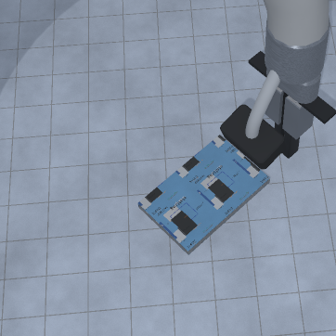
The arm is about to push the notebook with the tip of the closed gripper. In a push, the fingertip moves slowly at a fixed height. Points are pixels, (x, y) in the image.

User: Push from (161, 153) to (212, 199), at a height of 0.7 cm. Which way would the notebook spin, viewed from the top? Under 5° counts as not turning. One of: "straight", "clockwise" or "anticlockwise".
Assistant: straight
